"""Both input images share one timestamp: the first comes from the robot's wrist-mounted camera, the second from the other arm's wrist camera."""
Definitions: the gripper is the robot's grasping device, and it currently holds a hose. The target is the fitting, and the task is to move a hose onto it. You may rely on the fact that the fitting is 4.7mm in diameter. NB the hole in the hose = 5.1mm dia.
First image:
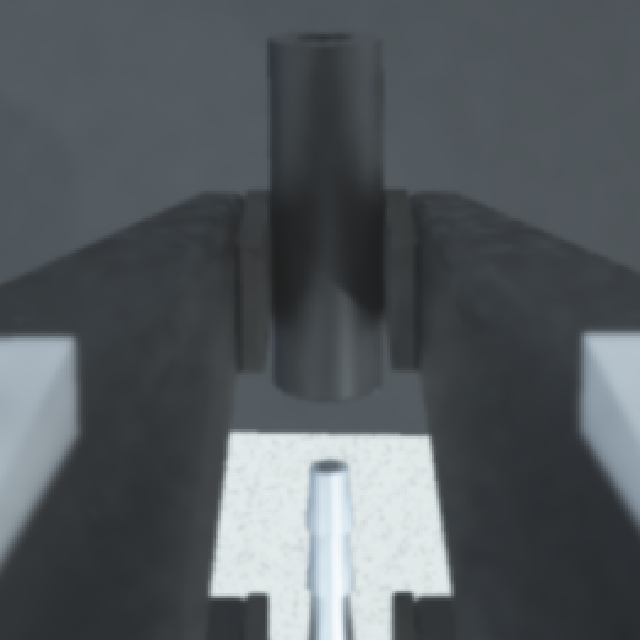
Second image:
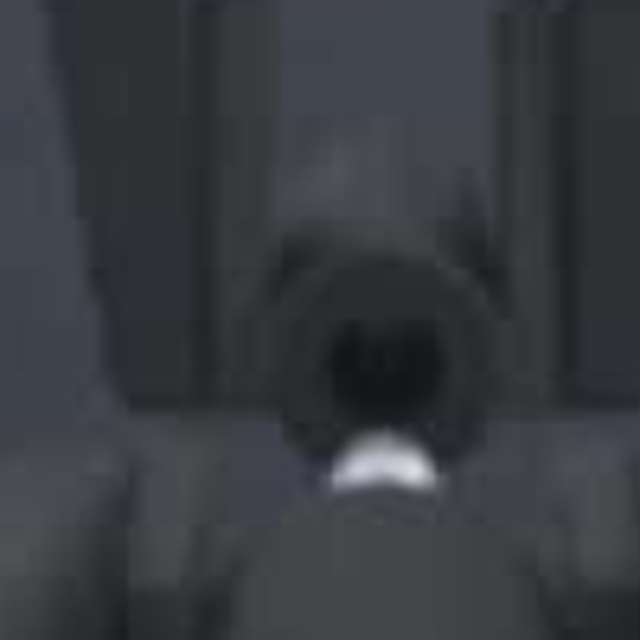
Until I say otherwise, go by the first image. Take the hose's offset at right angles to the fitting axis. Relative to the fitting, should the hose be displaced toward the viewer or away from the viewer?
Away from the viewer

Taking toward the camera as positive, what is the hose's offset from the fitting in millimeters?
3 mm
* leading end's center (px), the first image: (328, 382)
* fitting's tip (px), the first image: (329, 466)
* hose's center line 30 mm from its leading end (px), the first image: (325, 60)
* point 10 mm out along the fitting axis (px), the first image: (328, 364)
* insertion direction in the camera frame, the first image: [0.01, 0.99, 0.11]
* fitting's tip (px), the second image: (383, 480)
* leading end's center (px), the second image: (385, 367)
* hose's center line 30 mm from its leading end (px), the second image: (384, 243)
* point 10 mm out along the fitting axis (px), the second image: (383, 424)
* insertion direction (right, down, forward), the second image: [0.00, 0.11, -0.99]
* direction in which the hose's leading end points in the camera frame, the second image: [0.00, 0.11, -0.99]
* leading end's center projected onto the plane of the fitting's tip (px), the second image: (385, 415)
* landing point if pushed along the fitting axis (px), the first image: (329, 478)
